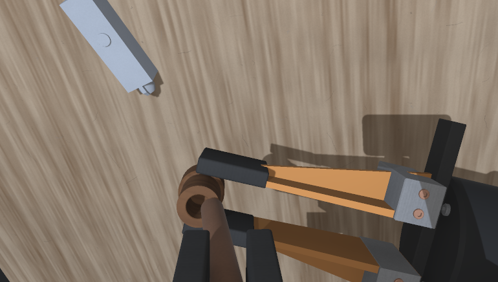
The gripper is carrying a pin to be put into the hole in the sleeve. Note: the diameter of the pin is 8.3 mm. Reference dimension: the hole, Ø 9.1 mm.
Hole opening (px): (198, 206)
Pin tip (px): (212, 208)
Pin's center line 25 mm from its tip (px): (217, 235)
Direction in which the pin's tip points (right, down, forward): [-0.17, -0.17, 0.97]
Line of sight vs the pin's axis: 20°
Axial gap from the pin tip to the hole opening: 2 mm
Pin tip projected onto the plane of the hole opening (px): (212, 207)
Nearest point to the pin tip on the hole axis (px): (198, 208)
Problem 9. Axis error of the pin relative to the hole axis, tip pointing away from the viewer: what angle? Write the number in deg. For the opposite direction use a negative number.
-1
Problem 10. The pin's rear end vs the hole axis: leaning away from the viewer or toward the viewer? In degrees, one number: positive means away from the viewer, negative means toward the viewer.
1
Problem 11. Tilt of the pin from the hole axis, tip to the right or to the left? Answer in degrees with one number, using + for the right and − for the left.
-6
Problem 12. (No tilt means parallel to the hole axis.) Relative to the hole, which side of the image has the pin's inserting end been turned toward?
Left
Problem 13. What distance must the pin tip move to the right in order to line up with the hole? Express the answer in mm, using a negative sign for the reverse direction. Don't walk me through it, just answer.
-5
